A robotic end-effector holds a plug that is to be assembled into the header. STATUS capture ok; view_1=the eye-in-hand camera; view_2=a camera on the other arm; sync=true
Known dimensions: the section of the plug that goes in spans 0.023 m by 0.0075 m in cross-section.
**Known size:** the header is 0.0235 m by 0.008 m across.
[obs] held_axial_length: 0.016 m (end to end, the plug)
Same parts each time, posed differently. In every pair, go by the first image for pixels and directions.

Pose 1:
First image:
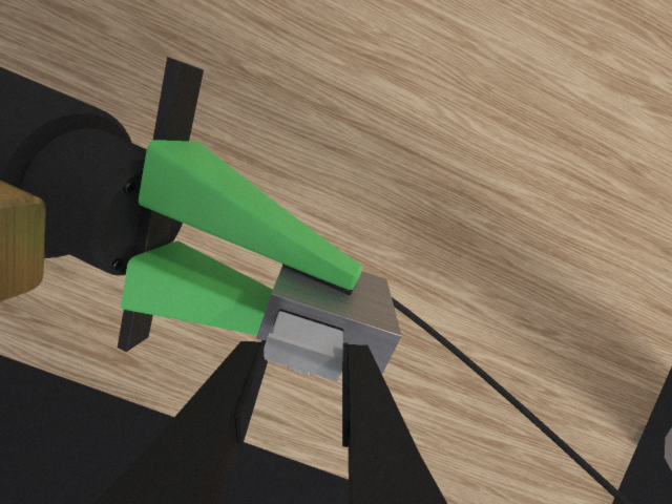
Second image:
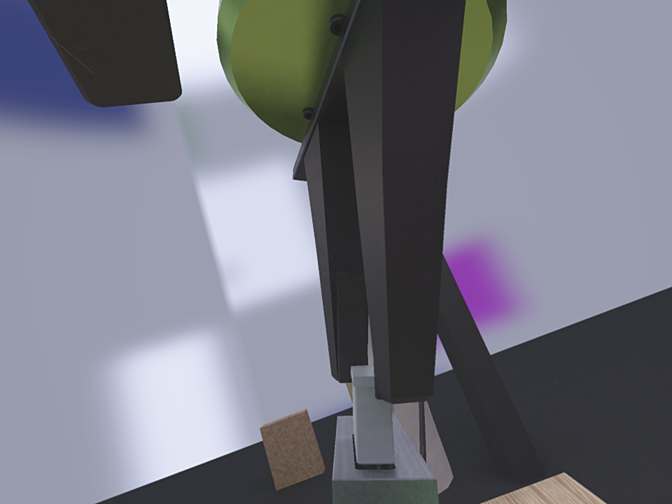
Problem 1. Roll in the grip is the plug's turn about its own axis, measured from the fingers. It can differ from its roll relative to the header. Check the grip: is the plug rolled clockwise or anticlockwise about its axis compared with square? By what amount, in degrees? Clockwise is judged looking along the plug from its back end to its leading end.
Clockwise, 18 degrees

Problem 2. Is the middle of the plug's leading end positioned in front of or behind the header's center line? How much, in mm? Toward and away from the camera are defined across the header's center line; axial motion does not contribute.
Behind, 0.1 mm

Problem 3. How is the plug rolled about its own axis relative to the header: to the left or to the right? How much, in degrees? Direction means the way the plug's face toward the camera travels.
0 degrees
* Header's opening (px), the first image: [308, 328]
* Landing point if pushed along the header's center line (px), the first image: [308, 328]

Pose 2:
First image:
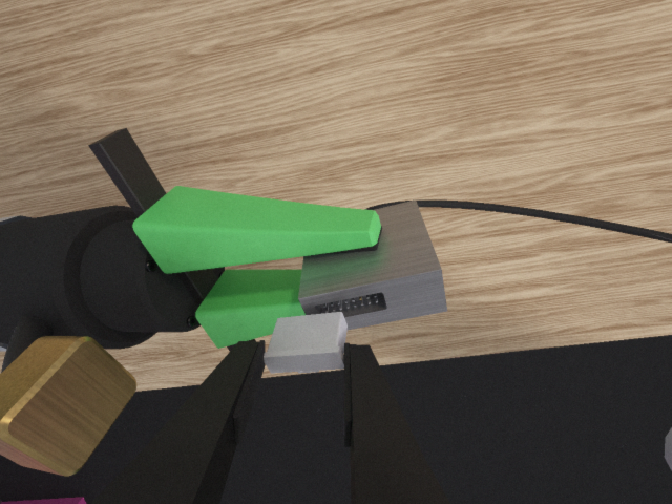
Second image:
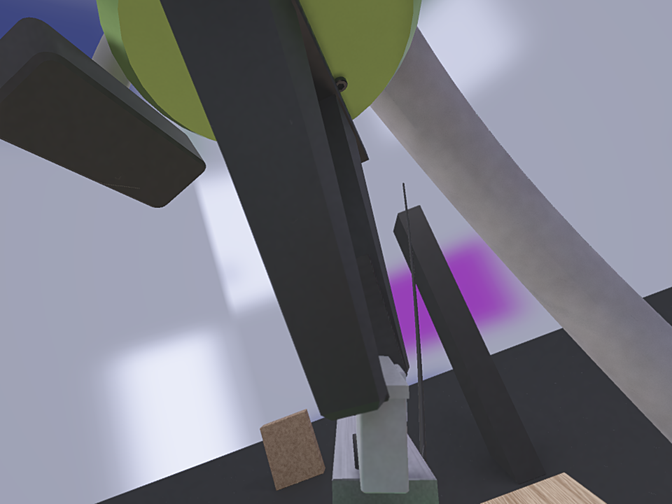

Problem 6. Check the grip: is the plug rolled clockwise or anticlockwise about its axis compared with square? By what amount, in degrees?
Anticlockwise, 17 degrees

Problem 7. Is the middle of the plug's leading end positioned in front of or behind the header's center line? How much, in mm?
Behind, 4.3 mm

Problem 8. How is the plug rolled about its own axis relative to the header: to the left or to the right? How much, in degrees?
0 degrees
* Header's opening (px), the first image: [350, 307]
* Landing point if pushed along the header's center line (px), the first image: [312, 315]

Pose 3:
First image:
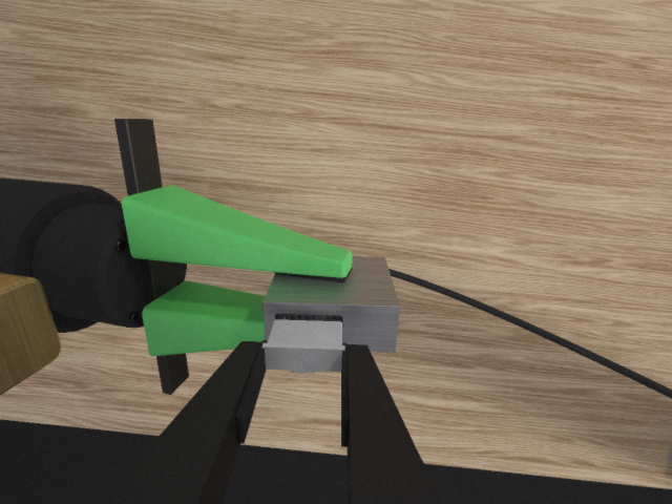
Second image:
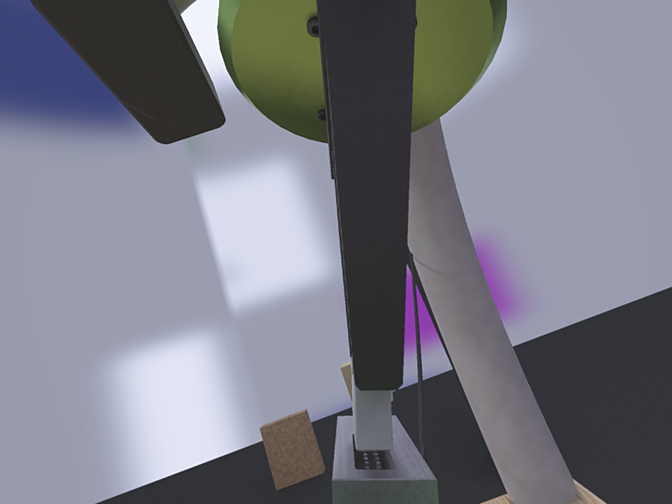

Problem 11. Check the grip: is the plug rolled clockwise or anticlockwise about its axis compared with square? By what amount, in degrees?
0 degrees

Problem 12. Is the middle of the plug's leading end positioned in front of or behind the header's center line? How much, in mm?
0.0 mm

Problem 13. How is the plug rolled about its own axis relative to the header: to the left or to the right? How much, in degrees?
0 degrees
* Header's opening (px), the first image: [309, 324]
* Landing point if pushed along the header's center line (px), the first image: [309, 324]

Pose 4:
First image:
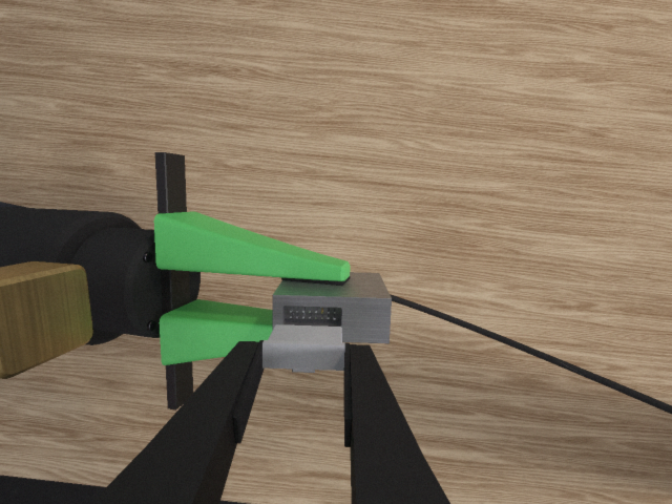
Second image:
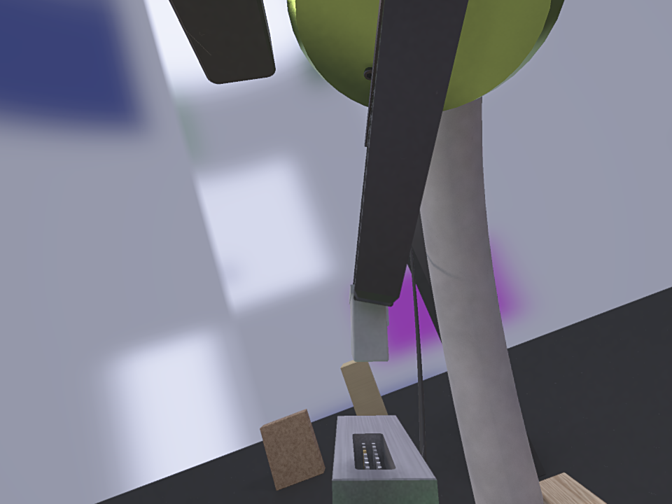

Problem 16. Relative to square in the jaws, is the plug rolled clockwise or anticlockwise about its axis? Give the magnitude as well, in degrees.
0 degrees

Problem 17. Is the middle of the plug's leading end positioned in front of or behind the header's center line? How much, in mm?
Behind, 0.1 mm

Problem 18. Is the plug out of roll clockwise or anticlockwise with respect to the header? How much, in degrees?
0 degrees
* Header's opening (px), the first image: [312, 316]
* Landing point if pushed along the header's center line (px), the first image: [312, 316]

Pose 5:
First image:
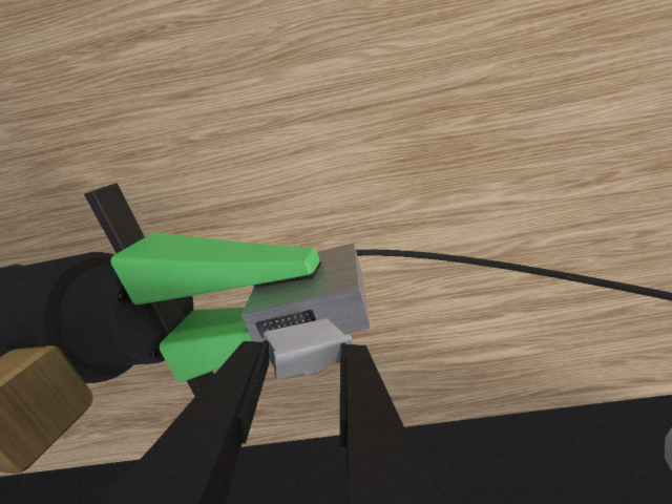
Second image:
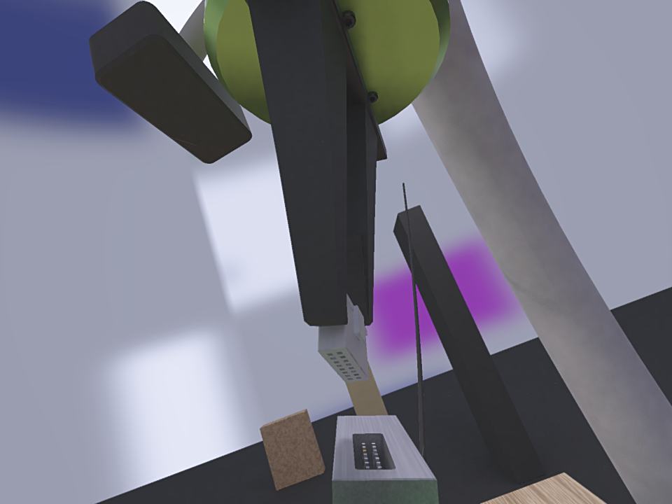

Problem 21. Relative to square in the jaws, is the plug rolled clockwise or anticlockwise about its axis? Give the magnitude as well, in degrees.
Anticlockwise, 2 degrees

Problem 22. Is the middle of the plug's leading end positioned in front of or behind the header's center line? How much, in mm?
In front, 8.5 mm

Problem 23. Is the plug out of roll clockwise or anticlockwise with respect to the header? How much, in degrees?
Clockwise, 17 degrees
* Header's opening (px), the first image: [286, 324]
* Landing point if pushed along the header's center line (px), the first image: [301, 308]

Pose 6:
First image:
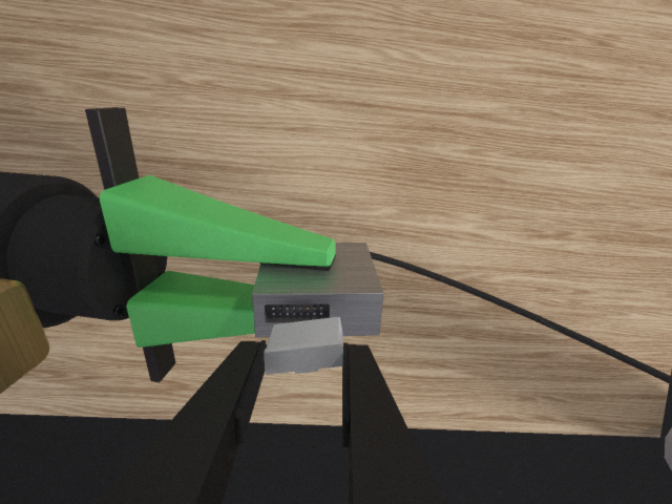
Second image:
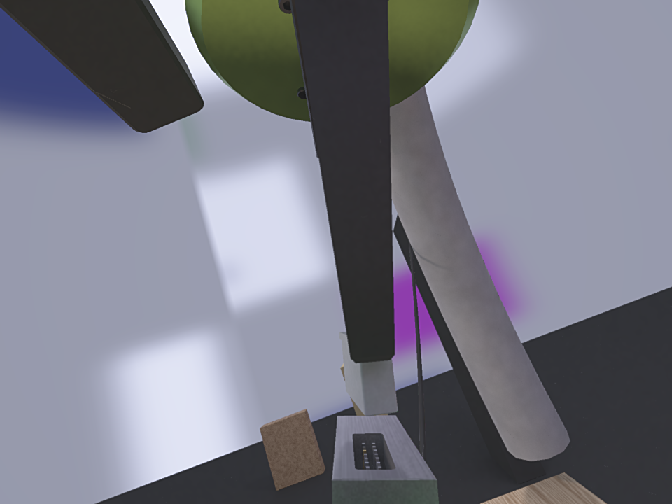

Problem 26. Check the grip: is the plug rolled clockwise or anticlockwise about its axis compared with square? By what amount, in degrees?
Anticlockwise, 10 degrees

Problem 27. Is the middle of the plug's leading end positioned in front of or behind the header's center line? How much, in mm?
0.0 mm

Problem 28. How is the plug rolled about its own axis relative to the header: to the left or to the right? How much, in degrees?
Left, 10 degrees
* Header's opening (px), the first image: [297, 313]
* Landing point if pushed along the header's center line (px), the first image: [308, 313]
